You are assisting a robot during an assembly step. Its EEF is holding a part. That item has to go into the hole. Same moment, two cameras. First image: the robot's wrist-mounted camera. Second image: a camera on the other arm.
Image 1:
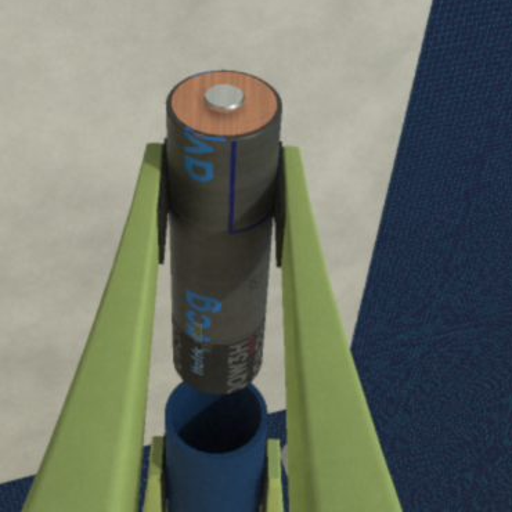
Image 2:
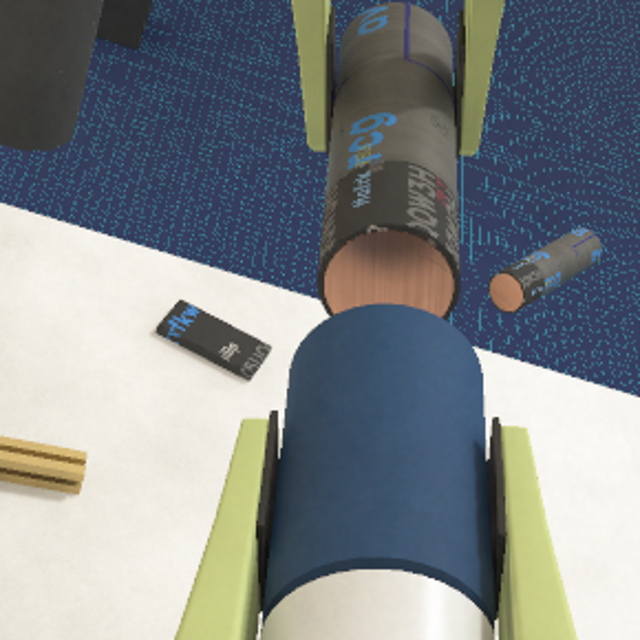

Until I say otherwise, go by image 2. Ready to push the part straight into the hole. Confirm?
Yes. It's lined up and straight, so guide it straight in.
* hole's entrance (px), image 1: x=216, y=413
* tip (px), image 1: x=217, y=357
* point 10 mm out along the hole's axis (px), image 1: x=216, y=386
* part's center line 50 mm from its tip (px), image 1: x=222, y=174
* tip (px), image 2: x=388, y=287
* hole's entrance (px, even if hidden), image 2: x=385, y=383
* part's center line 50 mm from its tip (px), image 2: x=394, y=100
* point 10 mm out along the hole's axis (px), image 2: x=387, y=333
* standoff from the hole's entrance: 2.0 cm
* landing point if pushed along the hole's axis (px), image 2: x=385, y=383
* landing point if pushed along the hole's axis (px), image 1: x=216, y=413
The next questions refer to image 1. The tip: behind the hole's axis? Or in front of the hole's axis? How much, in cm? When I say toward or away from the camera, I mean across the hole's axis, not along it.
0.0 cm
